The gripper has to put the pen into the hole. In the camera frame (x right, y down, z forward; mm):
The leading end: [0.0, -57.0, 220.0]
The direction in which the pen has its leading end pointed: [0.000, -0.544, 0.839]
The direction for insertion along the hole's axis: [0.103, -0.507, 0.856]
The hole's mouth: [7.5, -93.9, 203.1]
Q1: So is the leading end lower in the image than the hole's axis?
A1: Yes

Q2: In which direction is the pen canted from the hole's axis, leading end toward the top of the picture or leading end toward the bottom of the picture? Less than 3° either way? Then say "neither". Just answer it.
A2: neither

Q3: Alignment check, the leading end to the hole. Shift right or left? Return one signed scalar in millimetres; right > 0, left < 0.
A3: 7.0

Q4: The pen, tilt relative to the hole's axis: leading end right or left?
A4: Left
